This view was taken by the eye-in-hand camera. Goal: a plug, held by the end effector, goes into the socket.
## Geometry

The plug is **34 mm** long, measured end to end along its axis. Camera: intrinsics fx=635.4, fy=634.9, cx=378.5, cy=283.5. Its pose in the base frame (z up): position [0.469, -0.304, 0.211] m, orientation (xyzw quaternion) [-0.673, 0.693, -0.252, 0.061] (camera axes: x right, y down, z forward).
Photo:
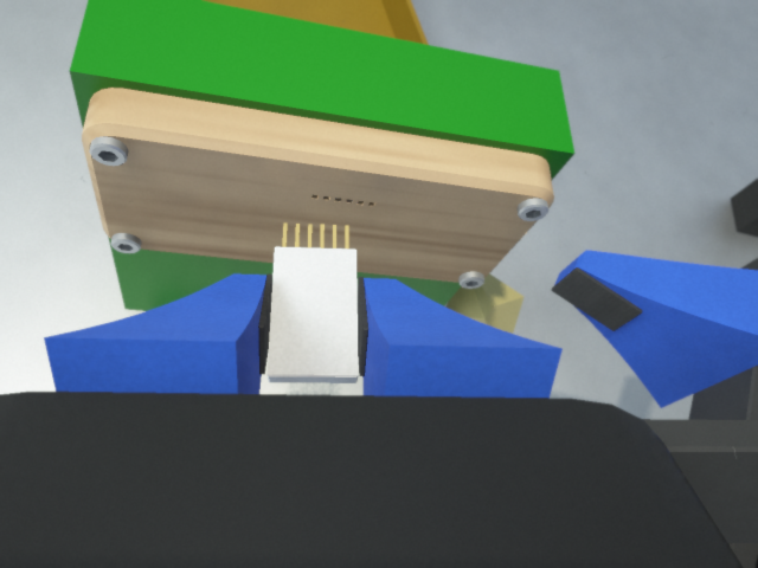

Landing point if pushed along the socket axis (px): x=317, y=191
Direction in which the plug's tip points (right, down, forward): [-0.03, -0.87, 0.50]

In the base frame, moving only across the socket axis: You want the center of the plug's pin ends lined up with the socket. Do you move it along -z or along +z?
-z

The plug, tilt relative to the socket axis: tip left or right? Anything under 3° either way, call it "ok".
ok

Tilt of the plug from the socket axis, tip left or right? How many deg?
Left, 1°

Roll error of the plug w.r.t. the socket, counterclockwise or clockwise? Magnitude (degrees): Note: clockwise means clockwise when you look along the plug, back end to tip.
Counterclockwise, 9°

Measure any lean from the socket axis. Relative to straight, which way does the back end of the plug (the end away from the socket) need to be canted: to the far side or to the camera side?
Far side

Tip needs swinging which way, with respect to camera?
Toward the camera.

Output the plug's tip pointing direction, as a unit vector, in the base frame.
[0.99, -0.08, -0.07]
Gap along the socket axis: 9 mm

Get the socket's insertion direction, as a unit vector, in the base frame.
[1.00, -0.07, 0.00]

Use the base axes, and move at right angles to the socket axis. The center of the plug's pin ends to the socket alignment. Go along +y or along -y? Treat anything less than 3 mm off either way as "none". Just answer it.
-y

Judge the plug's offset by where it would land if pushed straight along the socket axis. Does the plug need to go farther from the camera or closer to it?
Farther from the camera, by 3 mm.

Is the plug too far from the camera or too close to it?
Too close to the camera, by 3 mm.
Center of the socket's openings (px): x=343, y=200
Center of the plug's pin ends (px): x=316, y=225
